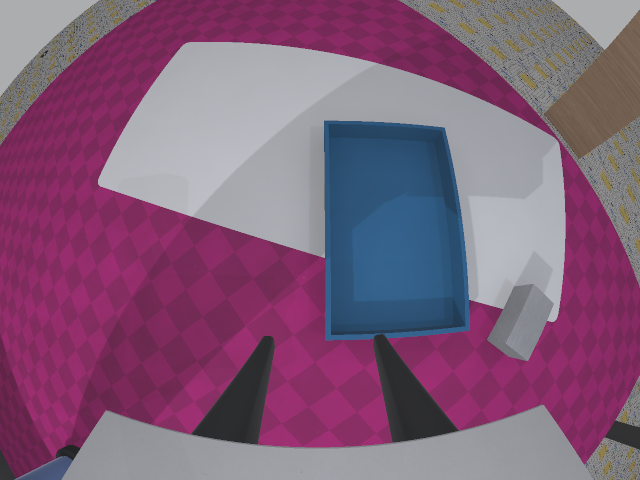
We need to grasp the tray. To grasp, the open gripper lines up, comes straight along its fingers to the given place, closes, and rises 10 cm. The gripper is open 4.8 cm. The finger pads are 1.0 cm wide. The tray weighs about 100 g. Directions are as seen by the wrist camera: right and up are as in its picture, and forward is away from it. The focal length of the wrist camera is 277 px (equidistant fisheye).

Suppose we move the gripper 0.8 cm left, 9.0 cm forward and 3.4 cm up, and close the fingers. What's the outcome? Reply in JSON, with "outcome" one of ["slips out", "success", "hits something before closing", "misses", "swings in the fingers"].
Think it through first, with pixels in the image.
Open fingertips: (281, 260) and (342, 259)
Their height above the table: 1.4 cm
Way in: clear.
The fingers overlap it by 1.5 cm from their tips.
Width at the pads: 0.4 cm
Once gripped, the pads press on it head-on.
Weight: about 100 g
Center of mass: (392, 224)
The pads can hold that.
Answer: {"outcome": "success"}
